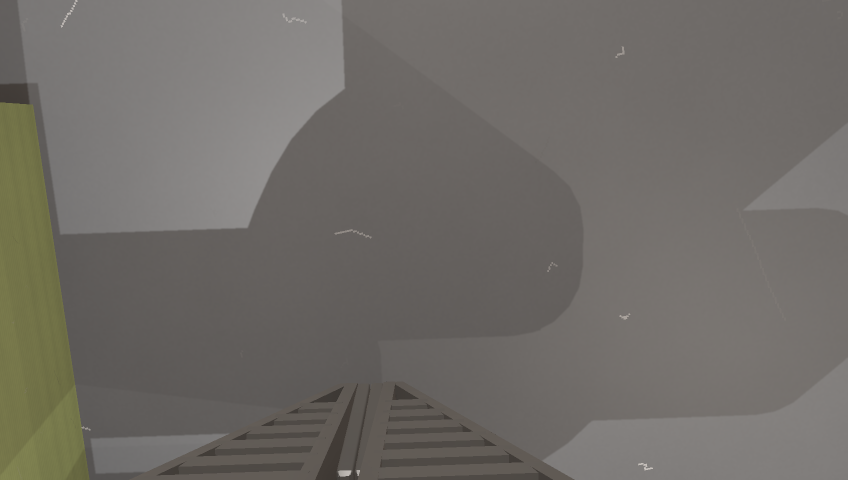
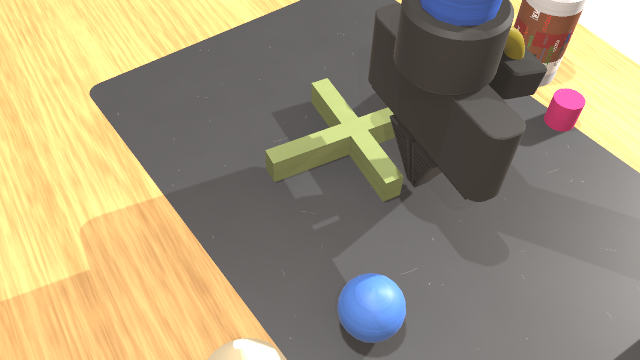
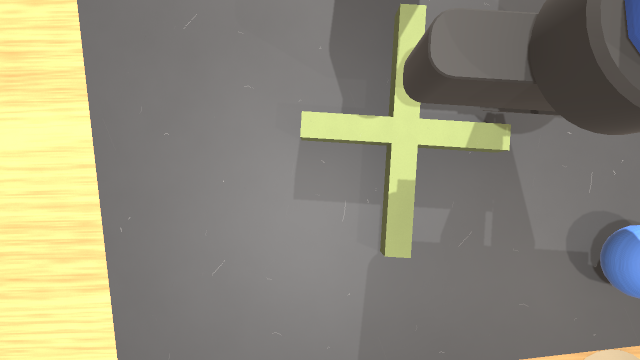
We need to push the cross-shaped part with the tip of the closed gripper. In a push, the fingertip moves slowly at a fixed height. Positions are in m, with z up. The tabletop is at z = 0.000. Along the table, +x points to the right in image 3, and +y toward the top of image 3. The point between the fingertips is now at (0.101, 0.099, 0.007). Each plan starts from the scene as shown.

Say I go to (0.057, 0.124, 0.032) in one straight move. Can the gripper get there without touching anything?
Yes.

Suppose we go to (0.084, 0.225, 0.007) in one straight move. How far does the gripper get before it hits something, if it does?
All the way

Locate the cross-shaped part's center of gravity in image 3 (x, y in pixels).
(402, 132)

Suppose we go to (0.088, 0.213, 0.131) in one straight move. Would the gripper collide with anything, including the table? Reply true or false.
false

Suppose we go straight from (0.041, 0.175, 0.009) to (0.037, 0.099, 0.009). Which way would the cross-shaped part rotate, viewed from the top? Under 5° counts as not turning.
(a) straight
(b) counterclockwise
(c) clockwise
a
